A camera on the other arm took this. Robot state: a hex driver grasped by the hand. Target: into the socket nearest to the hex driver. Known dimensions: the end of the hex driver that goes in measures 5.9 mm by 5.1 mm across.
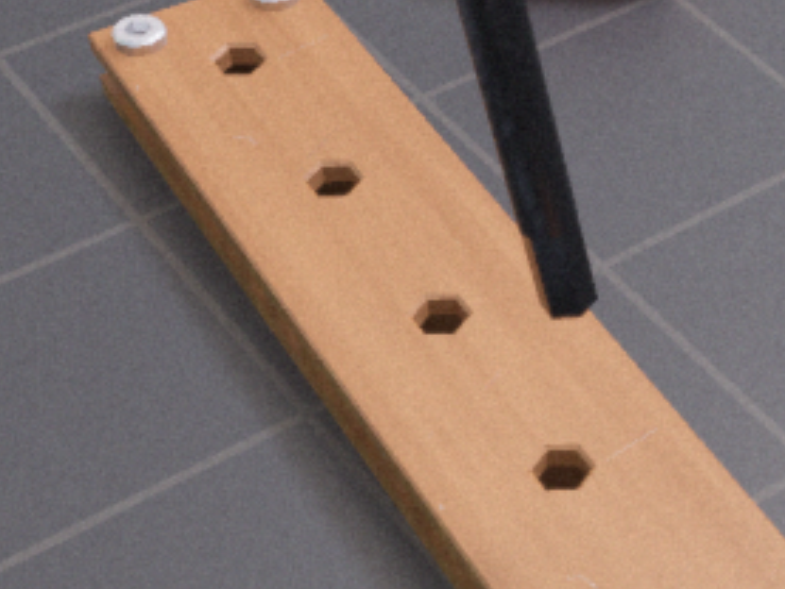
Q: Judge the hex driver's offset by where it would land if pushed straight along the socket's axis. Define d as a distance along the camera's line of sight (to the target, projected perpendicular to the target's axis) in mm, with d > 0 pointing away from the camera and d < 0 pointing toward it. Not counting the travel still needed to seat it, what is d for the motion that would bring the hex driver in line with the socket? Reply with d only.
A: 4

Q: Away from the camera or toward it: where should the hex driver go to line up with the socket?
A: Away from it

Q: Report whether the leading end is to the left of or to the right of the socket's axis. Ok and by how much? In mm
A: 2 mm right

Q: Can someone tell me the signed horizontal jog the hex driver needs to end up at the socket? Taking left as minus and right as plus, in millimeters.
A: -2 mm

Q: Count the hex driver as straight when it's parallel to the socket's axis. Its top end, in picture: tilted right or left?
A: left

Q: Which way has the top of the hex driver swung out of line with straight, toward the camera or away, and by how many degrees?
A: Away from the camera, 7°

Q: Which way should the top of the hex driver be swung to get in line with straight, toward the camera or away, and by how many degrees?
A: Toward the camera, 7°
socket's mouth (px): [561, 467]
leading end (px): [569, 304]
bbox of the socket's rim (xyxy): [532, 447, 589, 487]
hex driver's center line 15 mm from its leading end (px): [536, 177]
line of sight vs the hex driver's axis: 53°
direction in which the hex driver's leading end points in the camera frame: [0.12, 0.70, 0.70]
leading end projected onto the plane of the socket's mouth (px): [583, 495]
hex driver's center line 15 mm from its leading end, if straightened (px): [561, 186]
